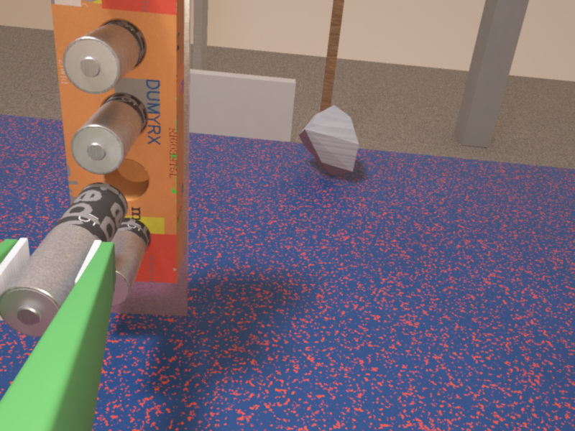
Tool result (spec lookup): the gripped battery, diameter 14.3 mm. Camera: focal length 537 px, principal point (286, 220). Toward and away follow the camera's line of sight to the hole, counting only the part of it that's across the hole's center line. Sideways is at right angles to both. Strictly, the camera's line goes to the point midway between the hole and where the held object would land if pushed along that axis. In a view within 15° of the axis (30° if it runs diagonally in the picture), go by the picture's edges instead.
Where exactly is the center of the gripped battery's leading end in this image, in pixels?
(104, 203)

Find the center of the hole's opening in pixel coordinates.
(126, 180)

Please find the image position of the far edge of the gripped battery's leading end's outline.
(94, 220)

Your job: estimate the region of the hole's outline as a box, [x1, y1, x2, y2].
[104, 159, 148, 199]

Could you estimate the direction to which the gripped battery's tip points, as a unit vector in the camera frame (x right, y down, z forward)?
[0.02, -0.50, 0.86]

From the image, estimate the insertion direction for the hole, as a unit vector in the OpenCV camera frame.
[-0.05, -0.45, 0.89]

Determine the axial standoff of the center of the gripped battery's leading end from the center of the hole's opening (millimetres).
29 mm

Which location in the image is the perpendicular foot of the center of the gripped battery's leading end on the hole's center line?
(106, 216)

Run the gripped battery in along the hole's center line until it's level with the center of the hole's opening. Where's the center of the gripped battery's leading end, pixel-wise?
(124, 168)

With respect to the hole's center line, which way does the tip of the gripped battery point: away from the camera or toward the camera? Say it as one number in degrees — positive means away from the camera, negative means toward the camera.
-5

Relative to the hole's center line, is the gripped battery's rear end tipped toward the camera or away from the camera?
away

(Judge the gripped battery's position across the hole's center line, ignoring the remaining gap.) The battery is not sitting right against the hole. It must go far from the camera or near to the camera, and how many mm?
Far from the camera, by 4 mm.

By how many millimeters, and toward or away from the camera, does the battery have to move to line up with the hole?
4 mm away from the camera.

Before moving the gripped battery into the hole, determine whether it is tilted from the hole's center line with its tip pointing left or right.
right

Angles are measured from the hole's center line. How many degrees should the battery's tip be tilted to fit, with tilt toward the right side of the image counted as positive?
-2°
